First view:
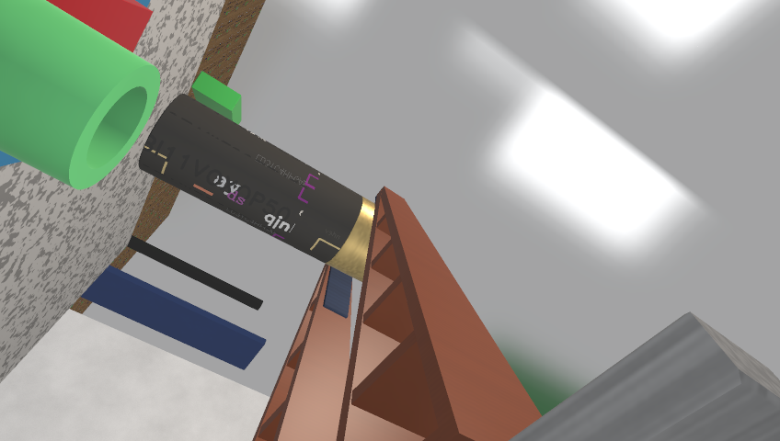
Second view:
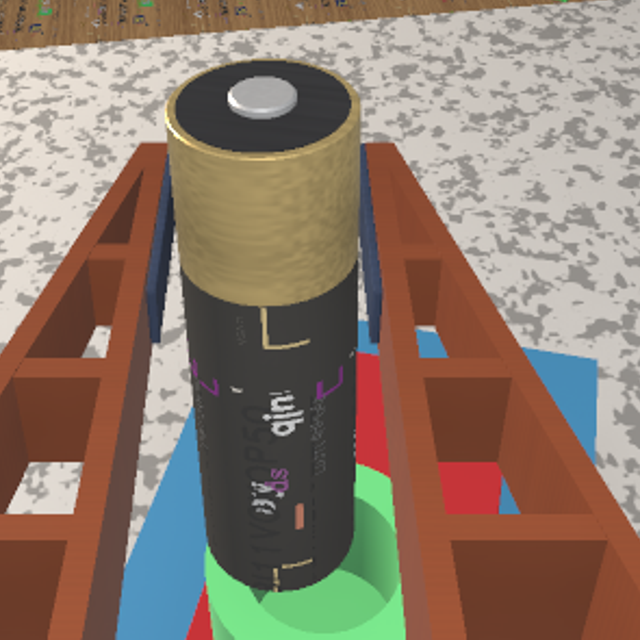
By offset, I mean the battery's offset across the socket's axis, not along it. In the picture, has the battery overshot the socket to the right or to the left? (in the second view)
It has overshot to the left.
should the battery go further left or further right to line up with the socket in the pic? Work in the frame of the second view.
further right
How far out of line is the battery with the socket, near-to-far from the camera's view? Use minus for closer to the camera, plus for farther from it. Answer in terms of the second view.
-1 mm
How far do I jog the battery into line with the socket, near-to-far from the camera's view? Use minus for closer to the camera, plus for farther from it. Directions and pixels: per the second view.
+1 mm
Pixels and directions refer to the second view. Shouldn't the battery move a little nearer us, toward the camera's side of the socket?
No
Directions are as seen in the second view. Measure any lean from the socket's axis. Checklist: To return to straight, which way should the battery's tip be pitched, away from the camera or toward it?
The tip should be pitched 3.1° away from the camera.
